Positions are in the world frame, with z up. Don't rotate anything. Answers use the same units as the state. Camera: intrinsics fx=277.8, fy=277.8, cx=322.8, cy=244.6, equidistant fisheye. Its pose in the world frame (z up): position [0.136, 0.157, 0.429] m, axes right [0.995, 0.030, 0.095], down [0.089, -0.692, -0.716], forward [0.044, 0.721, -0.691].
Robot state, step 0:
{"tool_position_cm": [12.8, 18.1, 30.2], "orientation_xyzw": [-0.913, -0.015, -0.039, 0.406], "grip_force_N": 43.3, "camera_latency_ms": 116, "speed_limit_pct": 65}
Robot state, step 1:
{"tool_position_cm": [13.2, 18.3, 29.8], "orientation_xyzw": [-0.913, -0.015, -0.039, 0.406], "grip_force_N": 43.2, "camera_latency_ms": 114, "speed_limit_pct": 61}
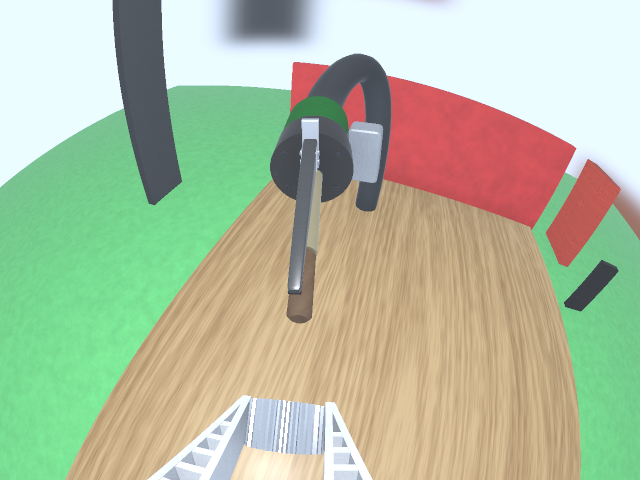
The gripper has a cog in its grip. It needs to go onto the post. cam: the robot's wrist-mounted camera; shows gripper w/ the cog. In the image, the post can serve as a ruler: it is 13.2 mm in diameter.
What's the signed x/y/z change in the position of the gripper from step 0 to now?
[0.4, 0.2, -0.4]

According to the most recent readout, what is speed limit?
61%

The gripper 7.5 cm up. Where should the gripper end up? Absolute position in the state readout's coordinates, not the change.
[13.2, 18.3, 37.3]
